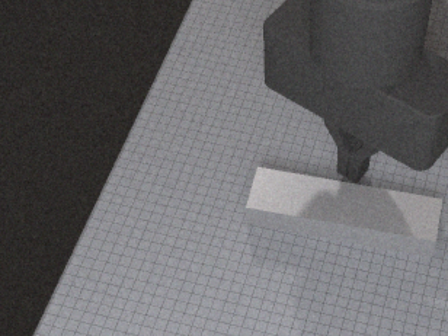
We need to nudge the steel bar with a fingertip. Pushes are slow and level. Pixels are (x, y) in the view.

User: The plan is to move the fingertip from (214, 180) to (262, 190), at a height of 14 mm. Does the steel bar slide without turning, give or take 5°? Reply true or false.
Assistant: true
